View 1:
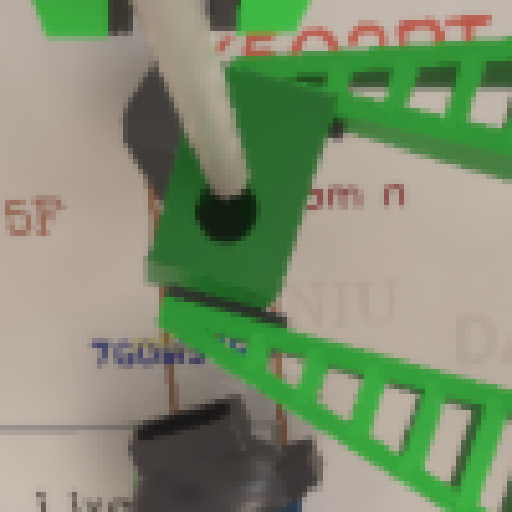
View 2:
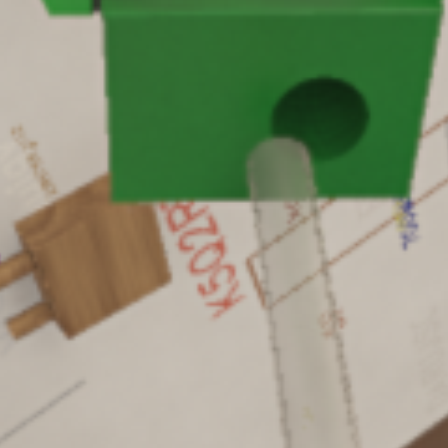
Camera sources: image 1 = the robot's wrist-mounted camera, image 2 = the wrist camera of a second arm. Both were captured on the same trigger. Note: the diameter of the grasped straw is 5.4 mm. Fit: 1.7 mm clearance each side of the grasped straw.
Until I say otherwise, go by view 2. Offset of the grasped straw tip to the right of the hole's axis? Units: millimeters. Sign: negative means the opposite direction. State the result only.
-4
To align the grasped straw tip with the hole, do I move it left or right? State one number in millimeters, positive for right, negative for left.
4
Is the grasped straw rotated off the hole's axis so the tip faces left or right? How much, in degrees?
0.4° left
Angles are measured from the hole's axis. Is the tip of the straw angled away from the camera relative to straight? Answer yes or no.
no
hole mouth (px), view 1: [226, 211]
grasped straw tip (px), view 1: [227, 175]
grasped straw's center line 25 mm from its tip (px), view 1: [218, 147]
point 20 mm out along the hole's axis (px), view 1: [234, 192]
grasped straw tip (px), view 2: [277, 162]
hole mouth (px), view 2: [319, 121]
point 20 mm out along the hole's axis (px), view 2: [346, 268]
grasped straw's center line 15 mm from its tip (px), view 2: [297, 288]
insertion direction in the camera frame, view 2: [-0.03, -0.75, 0.66]
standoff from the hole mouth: 4 mm
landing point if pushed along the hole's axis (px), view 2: [273, 133]
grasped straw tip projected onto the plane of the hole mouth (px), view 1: [226, 180]
